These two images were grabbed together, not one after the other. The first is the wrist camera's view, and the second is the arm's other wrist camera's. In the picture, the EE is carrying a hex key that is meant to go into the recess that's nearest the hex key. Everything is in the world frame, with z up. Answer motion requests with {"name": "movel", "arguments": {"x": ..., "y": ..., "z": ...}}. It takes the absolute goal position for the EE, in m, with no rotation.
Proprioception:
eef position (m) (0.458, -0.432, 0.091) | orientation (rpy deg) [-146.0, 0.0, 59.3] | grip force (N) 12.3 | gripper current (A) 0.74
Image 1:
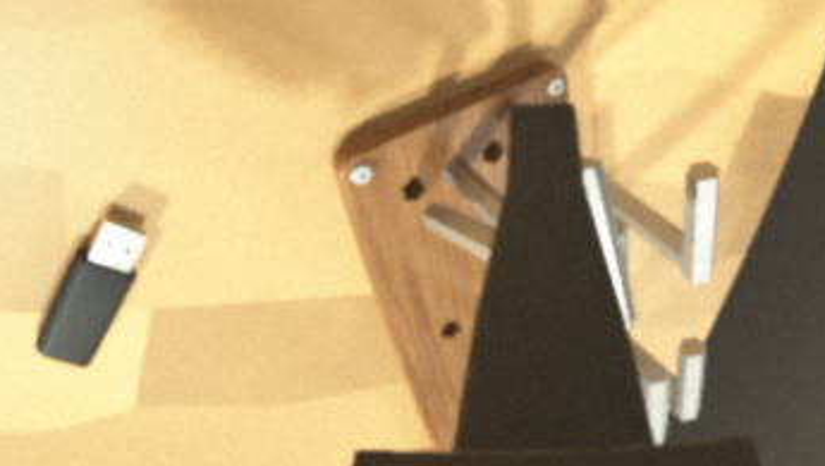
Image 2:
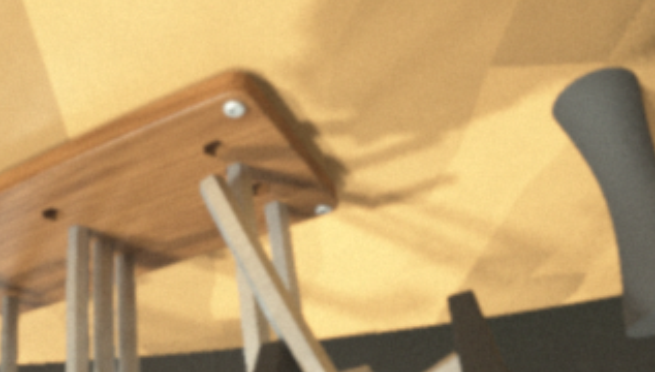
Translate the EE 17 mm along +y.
{"name": "movel", "arguments": {"x": 0.458, "y": -0.415, "z": 0.091}}
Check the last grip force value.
12.3 N
